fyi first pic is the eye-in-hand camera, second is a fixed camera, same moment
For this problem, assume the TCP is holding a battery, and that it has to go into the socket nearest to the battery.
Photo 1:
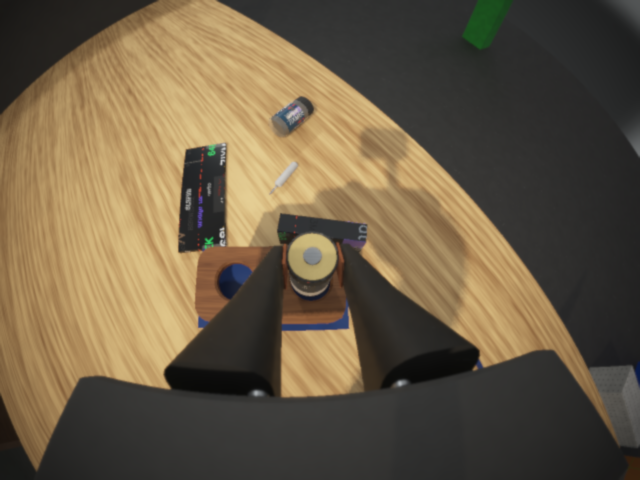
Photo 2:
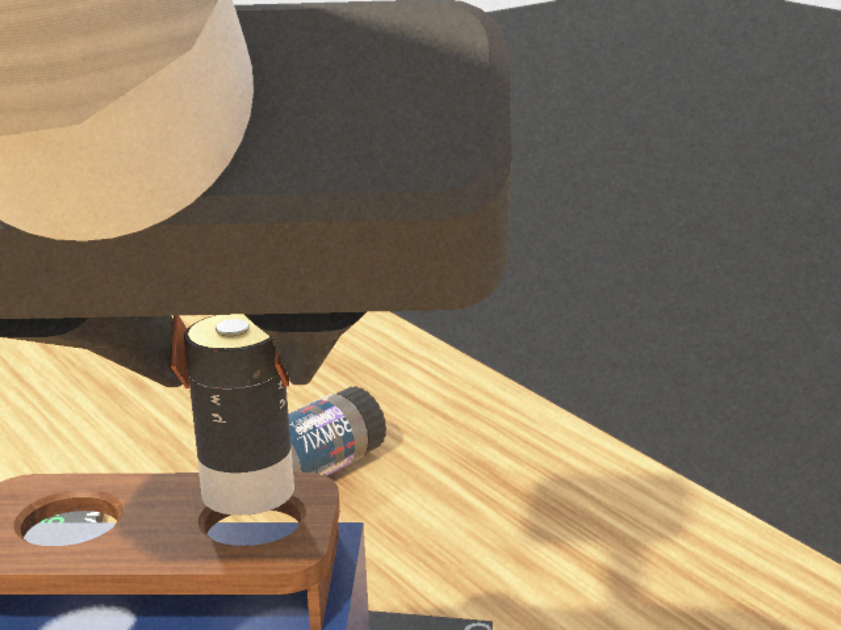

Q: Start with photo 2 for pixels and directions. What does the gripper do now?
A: Move the battery 0.5 mm right and 1.9 mm closer to the camera. Then slide it straight in.
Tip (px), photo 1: (309, 276)
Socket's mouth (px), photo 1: (311, 280)
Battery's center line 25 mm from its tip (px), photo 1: (311, 267)
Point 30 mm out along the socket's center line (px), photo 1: (312, 271)
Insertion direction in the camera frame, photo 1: [-0.04, 0.35, 0.93]
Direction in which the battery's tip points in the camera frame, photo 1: [-0.04, 0.35, 0.93]
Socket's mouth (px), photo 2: (252, 516)
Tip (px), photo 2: (248, 492)
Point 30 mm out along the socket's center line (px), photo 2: (243, 421)
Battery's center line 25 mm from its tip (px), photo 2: (240, 413)
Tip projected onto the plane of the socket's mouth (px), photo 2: (250, 513)
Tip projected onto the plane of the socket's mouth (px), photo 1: (309, 278)

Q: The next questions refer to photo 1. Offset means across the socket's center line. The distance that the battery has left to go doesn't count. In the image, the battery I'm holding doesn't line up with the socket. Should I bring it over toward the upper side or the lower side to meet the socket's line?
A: lower

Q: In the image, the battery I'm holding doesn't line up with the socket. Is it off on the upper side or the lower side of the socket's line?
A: upper
